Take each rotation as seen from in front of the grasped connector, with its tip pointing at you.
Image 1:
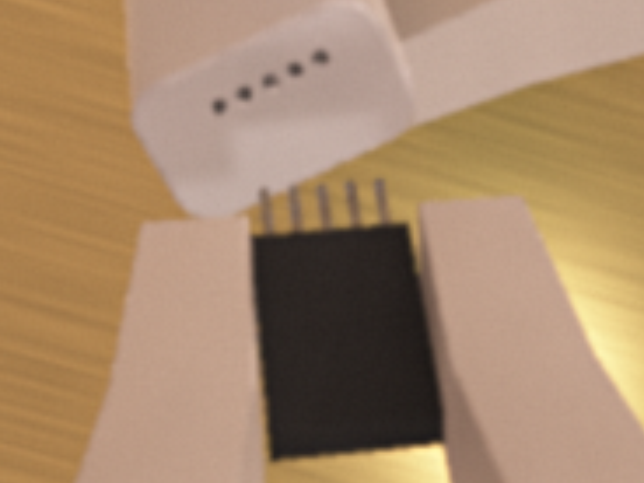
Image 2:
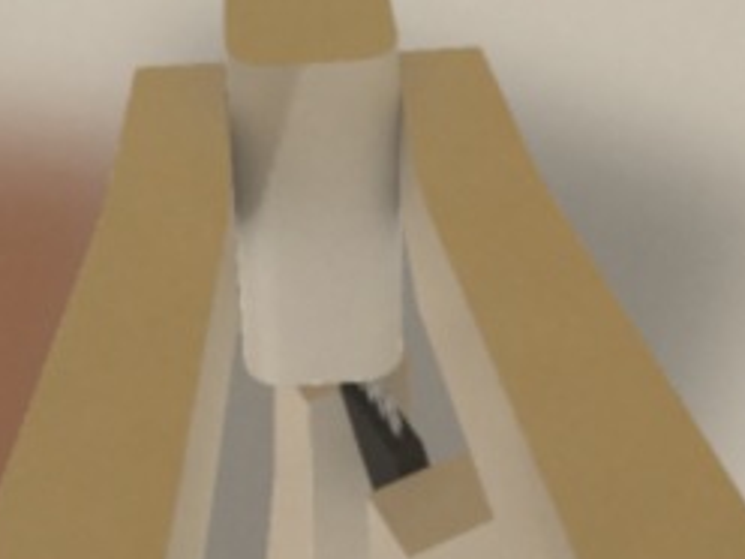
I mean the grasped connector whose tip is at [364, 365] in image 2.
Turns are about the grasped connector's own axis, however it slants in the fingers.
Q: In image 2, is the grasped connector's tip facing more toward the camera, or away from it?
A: toward
